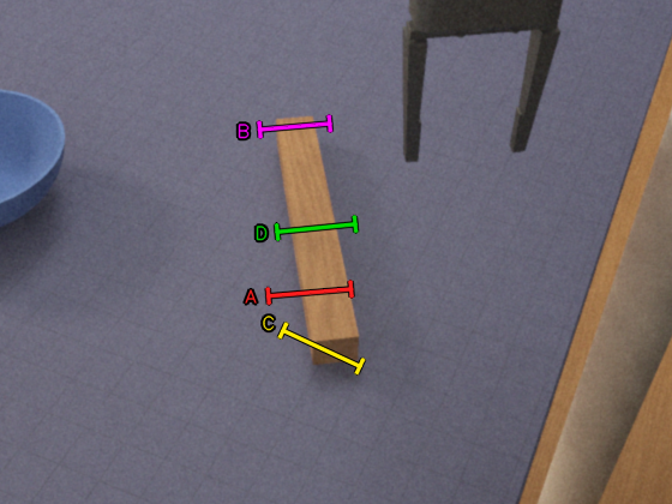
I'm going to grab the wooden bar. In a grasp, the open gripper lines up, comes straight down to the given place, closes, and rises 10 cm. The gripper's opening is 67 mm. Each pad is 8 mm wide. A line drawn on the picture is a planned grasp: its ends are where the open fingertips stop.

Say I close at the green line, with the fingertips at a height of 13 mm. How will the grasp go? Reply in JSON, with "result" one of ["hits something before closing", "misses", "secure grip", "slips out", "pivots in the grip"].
{"result": "secure grip"}
